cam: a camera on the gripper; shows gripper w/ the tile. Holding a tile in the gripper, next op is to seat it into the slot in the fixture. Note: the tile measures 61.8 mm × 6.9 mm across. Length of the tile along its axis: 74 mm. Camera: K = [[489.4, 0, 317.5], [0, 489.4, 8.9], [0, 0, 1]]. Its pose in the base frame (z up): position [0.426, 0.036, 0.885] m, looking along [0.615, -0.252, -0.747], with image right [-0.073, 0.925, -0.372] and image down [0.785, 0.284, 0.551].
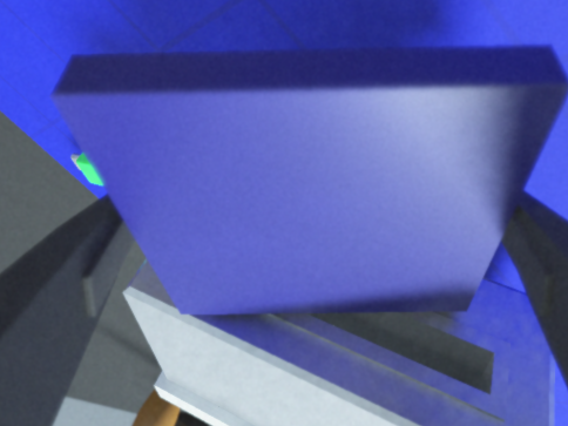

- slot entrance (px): (345, 310)
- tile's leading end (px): (322, 295)
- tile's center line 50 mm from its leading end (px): (315, 173)
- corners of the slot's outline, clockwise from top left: (229, 242), (494, 352), (490, 395), (212, 272)
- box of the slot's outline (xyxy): [212, 242, 494, 395]
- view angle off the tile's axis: 19 degrees
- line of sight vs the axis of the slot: 22 degrees
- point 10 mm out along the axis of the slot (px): (346, 288)
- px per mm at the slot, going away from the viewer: 5.0
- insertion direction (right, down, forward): [0.00, 0.80, 0.59]
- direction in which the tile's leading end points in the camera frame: [0.03, 0.76, 0.65]
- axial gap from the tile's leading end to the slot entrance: 1.3 mm
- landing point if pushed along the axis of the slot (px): (322, 298)
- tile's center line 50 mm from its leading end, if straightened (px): (324, 153)
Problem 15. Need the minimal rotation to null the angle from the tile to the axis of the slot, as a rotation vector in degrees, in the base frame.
[0, -4, 0]
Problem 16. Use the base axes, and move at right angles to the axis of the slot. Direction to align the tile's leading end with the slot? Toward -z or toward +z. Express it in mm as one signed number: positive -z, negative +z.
-0.4
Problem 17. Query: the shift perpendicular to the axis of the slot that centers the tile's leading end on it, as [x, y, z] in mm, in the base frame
[-0.4, 5.3, 0.4]
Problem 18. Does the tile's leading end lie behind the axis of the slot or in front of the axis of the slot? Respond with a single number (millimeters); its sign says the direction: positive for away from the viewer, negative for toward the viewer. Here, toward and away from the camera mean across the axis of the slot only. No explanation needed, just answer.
2.0
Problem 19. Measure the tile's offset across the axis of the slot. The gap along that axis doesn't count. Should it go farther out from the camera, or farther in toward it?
Farther in toward the camera, 2.0 mm.
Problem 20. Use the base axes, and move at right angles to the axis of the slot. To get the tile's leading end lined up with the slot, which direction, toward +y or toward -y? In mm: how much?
+y, 5.3 mm
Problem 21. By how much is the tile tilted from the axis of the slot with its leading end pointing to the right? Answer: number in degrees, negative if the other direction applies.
1
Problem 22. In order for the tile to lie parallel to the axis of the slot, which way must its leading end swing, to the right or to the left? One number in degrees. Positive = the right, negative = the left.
-1
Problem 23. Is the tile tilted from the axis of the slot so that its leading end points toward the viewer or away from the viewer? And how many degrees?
away, 4 degrees
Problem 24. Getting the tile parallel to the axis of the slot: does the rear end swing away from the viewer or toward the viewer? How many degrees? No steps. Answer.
away, 4 degrees
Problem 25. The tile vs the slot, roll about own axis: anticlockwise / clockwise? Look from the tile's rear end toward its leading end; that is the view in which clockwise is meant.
anticlockwise
